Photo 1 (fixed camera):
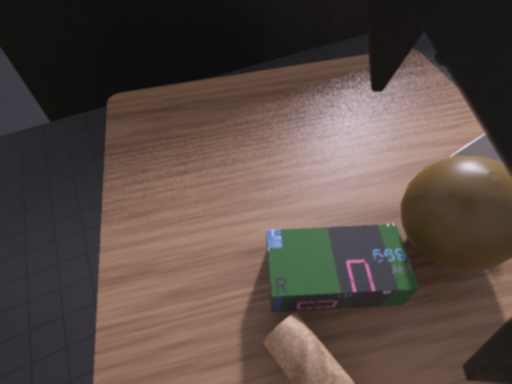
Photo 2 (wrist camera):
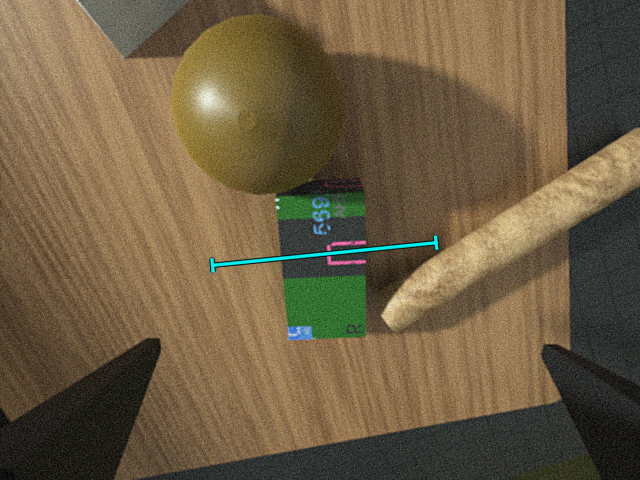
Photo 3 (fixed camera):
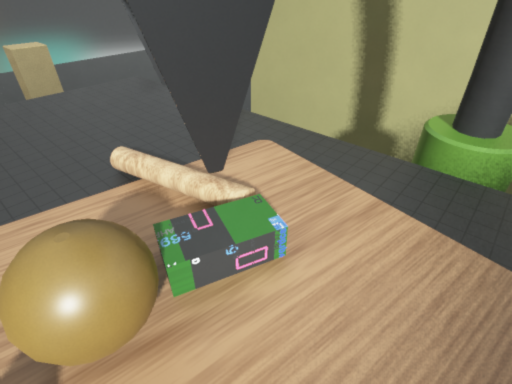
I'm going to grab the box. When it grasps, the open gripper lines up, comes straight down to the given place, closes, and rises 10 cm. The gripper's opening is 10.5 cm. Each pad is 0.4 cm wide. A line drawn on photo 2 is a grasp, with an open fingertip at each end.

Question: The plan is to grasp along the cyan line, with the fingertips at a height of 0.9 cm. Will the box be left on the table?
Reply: No
